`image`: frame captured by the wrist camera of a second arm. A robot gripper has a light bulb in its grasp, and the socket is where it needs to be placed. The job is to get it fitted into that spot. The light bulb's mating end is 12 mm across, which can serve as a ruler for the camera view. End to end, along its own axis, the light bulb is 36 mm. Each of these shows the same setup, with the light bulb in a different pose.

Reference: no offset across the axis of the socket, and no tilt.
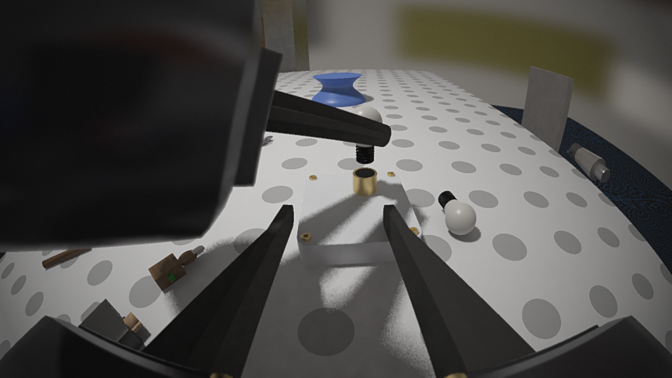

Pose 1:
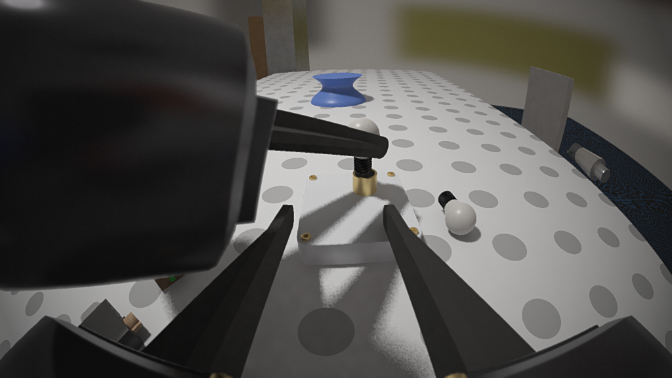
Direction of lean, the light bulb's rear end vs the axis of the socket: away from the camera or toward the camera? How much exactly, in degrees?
Toward, 4°
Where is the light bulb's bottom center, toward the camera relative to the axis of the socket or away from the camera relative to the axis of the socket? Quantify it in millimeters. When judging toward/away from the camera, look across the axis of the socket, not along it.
Away, 0.7 mm
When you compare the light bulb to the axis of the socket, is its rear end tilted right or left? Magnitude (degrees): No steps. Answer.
Left, 1°
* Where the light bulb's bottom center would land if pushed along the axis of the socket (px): (362, 172)

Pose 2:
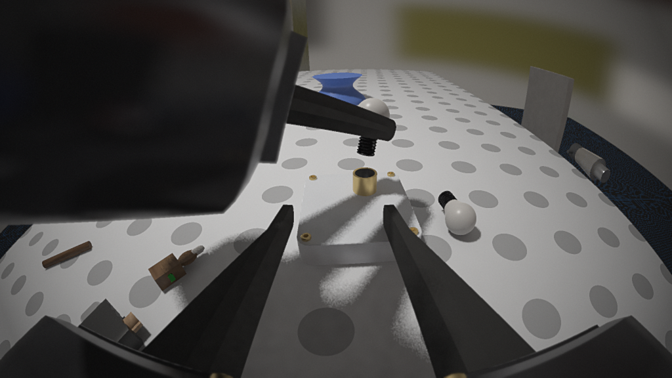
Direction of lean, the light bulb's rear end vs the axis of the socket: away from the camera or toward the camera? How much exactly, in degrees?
Away, 12°
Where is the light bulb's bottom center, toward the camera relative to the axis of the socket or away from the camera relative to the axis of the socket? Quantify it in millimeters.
Away, 0.2 mm
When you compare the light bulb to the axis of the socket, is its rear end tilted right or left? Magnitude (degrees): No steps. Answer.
Right, 10°
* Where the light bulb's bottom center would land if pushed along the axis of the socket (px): (365, 172)

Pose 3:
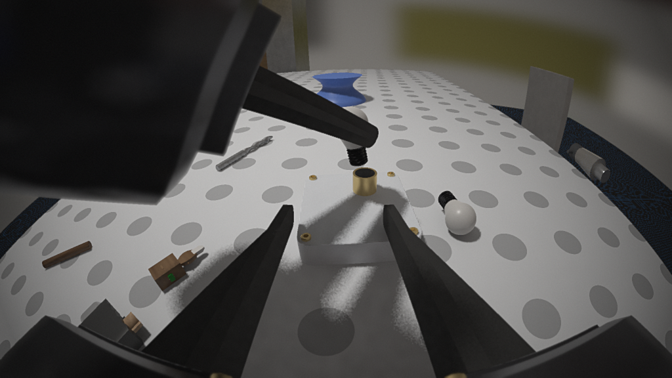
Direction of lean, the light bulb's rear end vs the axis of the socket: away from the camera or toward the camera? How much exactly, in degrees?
Toward, 1°
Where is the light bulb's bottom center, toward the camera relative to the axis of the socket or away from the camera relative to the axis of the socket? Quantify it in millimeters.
Toward, 4.4 mm
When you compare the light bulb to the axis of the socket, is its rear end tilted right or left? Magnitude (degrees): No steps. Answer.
Left, 11°
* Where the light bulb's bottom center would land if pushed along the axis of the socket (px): (359, 176)

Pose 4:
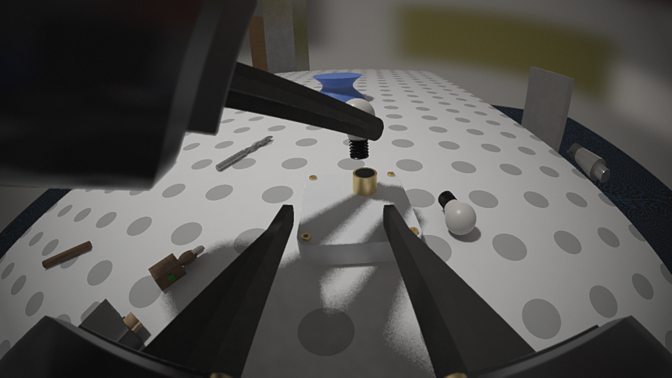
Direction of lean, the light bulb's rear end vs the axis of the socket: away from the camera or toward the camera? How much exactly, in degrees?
Away, 8°
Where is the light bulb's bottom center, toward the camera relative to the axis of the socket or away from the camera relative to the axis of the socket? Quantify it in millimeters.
Toward, 5.9 mm
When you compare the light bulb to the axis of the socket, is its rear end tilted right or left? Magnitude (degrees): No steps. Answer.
Left, 2°
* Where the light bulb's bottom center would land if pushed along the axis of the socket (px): (359, 177)

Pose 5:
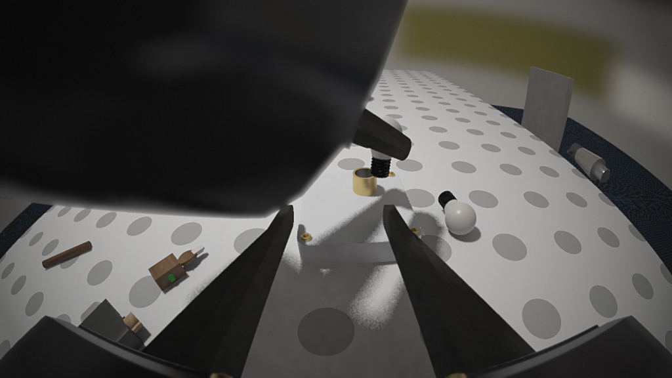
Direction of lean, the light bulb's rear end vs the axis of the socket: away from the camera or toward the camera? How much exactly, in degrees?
Away, 6°
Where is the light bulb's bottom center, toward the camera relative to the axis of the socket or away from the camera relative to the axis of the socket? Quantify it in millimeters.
Toward, 12.2 mm
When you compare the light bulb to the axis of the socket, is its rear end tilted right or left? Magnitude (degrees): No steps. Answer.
Right, 5°
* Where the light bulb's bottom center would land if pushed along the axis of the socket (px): (378, 182)

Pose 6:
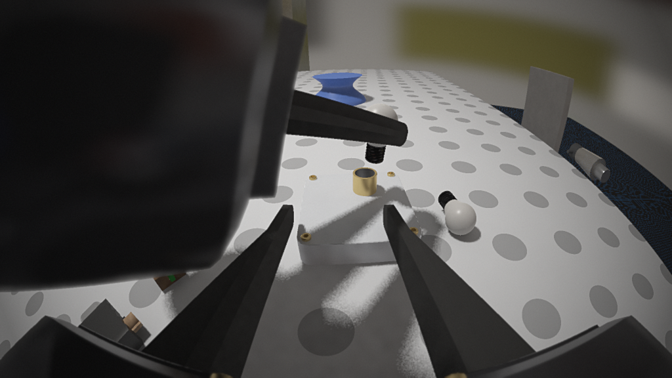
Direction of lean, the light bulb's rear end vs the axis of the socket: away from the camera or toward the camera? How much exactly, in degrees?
Toward, 6°
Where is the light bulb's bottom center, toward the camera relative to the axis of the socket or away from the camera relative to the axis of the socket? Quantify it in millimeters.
Toward, 5.1 mm
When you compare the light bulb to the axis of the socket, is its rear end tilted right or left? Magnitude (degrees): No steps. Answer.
Right, 6°
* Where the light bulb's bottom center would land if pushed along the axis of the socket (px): (373, 176)
